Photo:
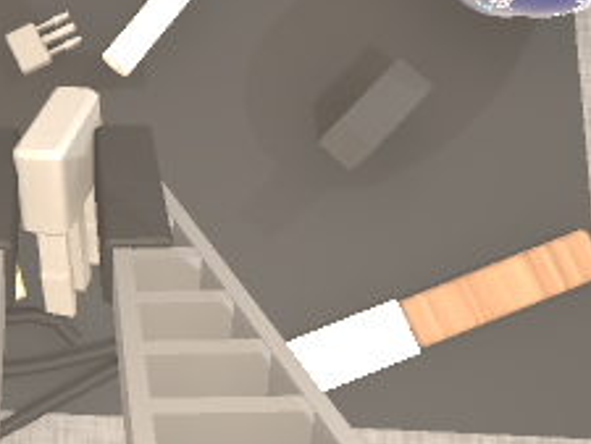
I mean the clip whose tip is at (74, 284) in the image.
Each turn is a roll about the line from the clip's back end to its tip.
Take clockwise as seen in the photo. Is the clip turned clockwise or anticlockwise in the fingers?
Clockwise
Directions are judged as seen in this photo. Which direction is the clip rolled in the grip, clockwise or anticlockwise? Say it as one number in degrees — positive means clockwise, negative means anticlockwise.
19.3
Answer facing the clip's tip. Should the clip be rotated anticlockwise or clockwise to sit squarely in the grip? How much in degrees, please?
19.3° clockwise
